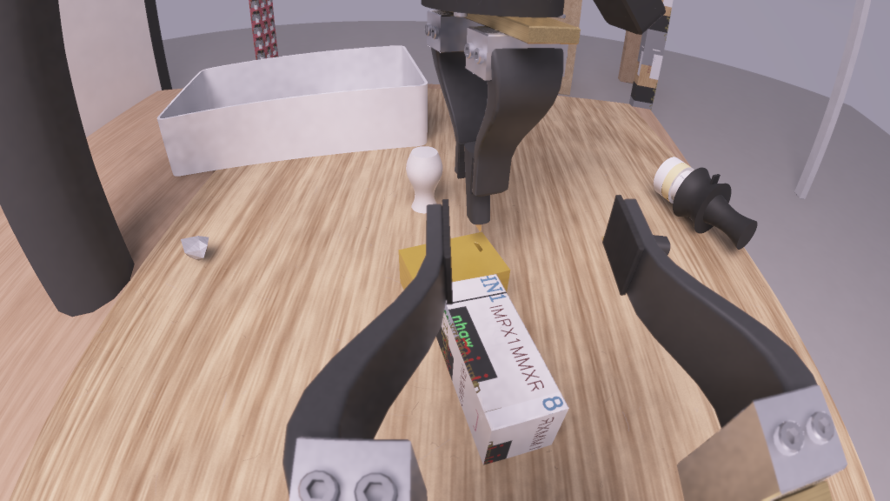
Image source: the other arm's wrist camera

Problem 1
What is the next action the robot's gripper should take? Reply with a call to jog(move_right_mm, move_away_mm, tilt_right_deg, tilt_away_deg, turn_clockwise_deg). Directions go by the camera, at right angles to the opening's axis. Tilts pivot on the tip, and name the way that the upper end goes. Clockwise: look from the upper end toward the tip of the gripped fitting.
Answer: jog(0.9, -2.0, 5, -1, -5)
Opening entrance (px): (478, 246)
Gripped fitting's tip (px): (478, 228)
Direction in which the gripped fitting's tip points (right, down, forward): [0.07, 0.78, 0.62]
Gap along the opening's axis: 10.5 mm
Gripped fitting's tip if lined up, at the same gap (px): (480, 230)
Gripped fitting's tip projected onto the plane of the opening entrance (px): (477, 244)
